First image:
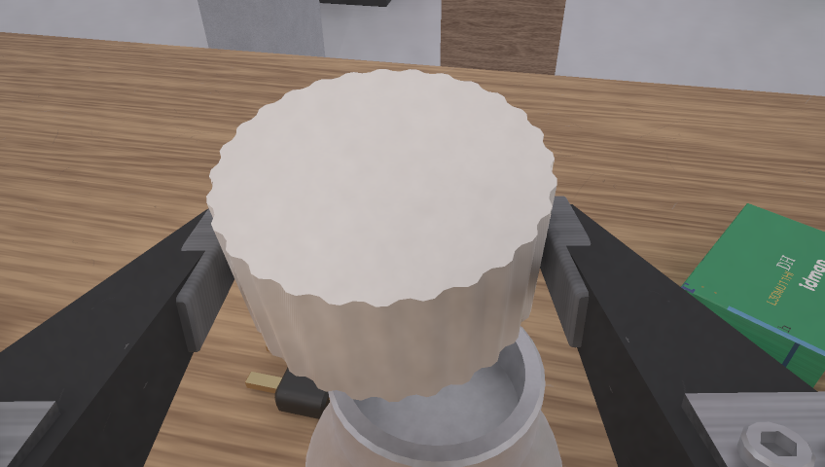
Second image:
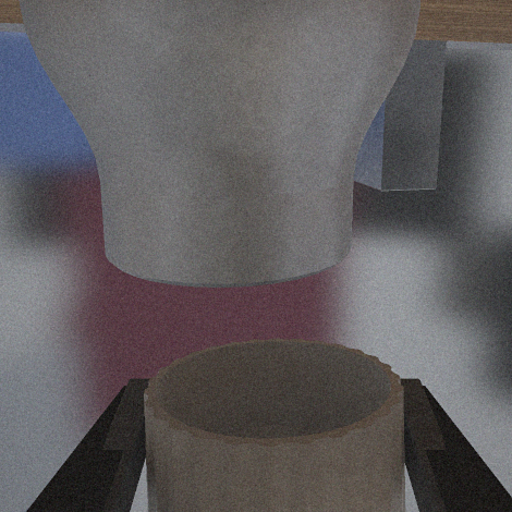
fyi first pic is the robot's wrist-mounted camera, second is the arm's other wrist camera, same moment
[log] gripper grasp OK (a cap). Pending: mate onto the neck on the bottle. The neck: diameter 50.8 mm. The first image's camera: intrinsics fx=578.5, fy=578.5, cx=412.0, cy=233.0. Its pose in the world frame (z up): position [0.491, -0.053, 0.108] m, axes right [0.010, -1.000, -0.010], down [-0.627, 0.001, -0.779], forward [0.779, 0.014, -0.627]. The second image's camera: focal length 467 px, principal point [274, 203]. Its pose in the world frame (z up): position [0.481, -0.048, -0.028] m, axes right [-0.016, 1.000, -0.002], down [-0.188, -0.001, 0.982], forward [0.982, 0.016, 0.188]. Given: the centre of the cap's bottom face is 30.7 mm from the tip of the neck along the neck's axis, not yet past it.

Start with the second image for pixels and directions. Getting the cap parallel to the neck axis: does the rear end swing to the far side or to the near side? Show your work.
Leading end at [273, 377]
20 mm back along its center line: [275, 465]
If it were straight, that would be at [273, 455]
The difference has a component of 10.2 px to the near side
At about 3.16 px/mm, that's 10.2 / 3.16 = 3.2 mm
Its rear end leans asin(3.2 / 20) = 9° that way, so its leading end points to the far side
=> Far side
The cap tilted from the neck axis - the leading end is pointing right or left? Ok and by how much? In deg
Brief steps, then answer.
Leading end at [273, 377]
20 mm back along its center line: [275, 465]
If it were straight, that would be at [273, 455]
The difference has a component of 1.6 px right
At about 4.34 px/mm, that's 1.6 / 4.34 = 0.4 mm
Its rear end leans asin(0.4 / 20) = 1° that way, so its leading end points left
=> 1 deg left
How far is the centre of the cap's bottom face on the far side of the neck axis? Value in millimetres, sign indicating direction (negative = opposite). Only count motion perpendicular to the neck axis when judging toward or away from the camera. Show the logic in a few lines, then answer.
The second image: leading end at [273, 377], neck at [231, 246]
The first image: leading end at [392, 269], neck at [435, 364]
Let g be the gap along the axis, d the offset away from the second image's camera, and s the offset to the right in the second image
s ≈ 9.1 mm
In the second image it looks 29.9 mm out along the axis: 0.96 g - 0.27 d + 0.01 s = 29.9
In the first image it looks 18.3 mm out along the axis: 0.62 g + 0.78 d - 0.01 s = 18.3
Solving: g = 30.8 mm, d = -0.9 mm
=> -0.9
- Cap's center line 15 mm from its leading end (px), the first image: [386, 217]
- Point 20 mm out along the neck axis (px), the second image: [232, 332]
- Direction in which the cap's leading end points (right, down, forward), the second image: [-0.02, -1.00, -0.03]
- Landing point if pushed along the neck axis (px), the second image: [273, 247]
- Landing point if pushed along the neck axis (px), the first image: [396, 366]
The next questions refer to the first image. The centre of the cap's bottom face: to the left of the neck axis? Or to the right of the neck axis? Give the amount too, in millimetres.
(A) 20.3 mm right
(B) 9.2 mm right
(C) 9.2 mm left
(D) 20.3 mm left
C
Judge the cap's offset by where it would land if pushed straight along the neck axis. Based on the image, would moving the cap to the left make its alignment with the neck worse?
Yes
